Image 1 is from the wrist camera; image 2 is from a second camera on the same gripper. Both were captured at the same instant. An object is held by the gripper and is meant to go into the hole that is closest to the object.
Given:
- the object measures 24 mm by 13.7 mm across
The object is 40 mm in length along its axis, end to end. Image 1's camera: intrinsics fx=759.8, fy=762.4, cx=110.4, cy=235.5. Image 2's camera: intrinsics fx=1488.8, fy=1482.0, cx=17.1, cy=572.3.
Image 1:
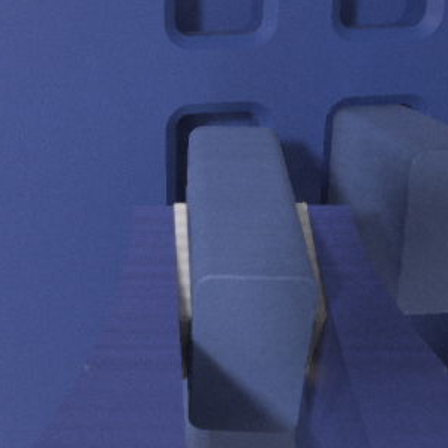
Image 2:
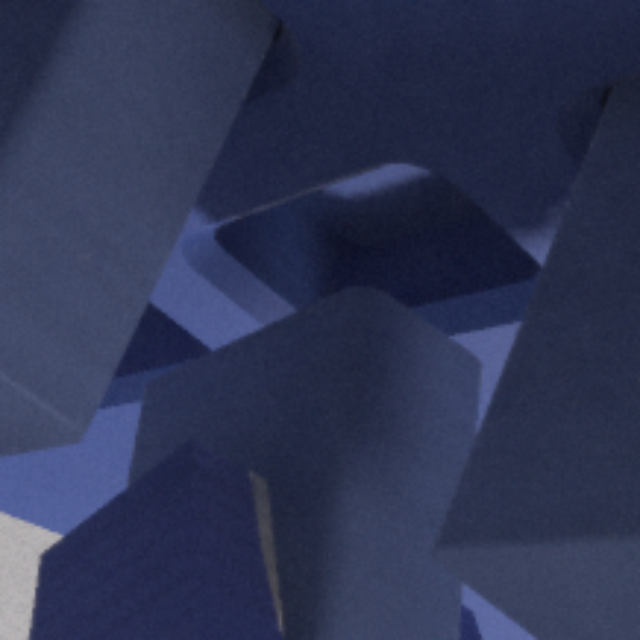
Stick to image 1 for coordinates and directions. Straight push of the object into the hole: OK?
No. Tilt the object's rear end 6.8 degrees right and 12.7 degrees up in the image, pivoting on its tip. Move the object 1 mm down in the image. Then push it straight in.
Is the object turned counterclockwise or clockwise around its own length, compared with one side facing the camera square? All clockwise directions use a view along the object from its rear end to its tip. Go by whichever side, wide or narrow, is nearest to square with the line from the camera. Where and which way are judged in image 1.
Clockwise
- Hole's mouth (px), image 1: [219, 185]
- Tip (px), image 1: [229, 194]
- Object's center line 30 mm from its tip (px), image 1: [243, 309]
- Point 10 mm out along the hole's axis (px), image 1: [230, 203]
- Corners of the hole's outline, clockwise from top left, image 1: [177, 116], [262, 112], [258, 250], [178, 255]
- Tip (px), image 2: [305, 376]
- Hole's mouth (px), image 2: [357, 272]
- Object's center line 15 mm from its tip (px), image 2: [280, 553]
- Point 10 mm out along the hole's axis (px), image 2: [310, 382]
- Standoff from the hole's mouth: 9 mm
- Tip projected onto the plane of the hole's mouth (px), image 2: [348, 276]
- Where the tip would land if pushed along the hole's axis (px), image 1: [218, 179]
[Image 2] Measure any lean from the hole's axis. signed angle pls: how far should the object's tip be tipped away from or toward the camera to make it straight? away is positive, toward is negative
-6.4°
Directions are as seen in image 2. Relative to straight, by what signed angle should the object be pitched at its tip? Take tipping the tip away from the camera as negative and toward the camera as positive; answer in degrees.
+6.4°
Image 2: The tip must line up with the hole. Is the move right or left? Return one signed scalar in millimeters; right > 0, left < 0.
1
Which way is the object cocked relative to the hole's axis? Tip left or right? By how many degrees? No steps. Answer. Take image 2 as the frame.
Left, 13.0 degrees
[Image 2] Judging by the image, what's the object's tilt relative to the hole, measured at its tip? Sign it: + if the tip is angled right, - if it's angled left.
-13.0°
